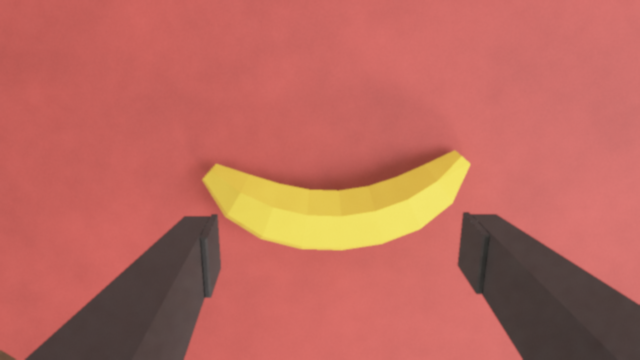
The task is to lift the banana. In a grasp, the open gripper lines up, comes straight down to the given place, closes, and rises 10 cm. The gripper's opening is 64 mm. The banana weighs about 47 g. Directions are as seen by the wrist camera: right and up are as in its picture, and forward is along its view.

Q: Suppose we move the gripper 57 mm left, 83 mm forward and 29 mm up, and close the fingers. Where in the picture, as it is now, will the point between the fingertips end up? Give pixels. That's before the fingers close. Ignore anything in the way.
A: (202, 150)

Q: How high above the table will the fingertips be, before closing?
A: 5 mm

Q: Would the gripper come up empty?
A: Yes

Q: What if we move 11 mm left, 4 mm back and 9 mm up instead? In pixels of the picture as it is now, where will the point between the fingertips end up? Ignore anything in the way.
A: (299, 207)
